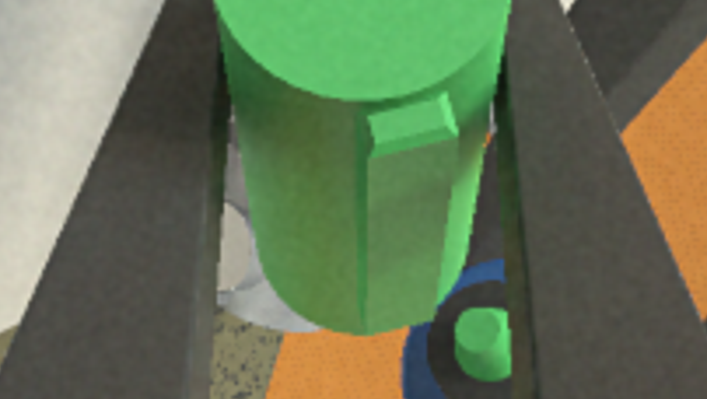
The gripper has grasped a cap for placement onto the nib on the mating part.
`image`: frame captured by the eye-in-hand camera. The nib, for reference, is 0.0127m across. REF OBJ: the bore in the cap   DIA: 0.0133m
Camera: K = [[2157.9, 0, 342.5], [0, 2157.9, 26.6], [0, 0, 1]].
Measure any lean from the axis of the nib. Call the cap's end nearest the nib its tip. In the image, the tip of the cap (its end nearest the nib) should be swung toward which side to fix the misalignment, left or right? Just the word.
right

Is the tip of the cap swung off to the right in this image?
No.

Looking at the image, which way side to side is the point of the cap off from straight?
Left

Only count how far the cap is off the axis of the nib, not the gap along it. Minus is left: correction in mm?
2.4 mm

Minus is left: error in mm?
-2.4 mm
